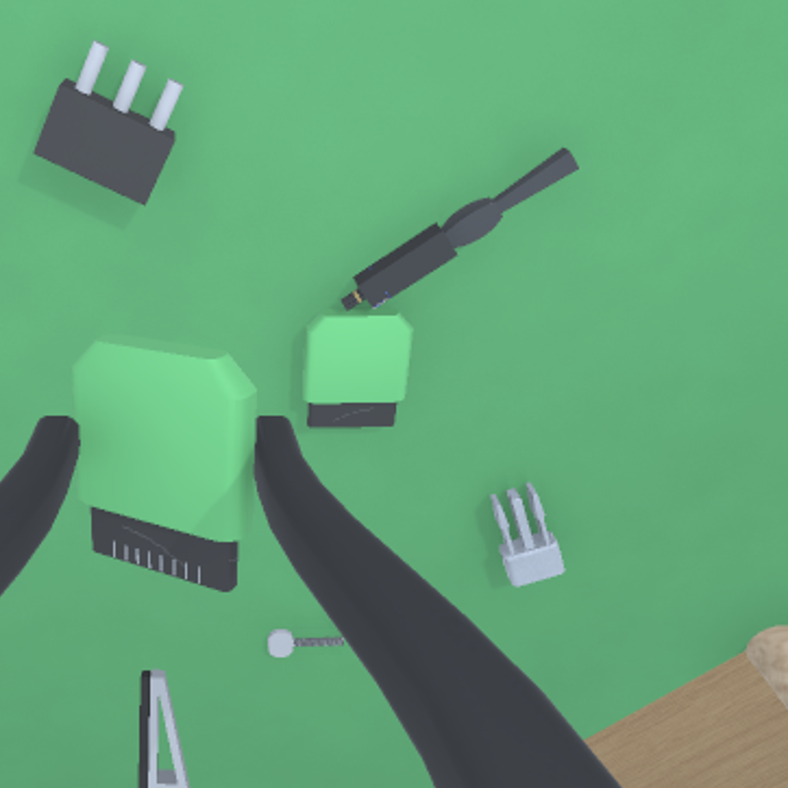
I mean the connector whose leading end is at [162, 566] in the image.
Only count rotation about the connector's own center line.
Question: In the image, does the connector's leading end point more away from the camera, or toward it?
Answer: Away

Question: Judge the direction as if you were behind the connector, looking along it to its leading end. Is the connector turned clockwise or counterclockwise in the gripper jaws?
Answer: Clockwise

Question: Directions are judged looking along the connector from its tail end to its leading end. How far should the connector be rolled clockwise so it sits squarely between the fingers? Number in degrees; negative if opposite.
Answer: -30

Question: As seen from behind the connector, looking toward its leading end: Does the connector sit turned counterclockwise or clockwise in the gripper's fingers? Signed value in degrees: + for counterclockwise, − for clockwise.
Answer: -30
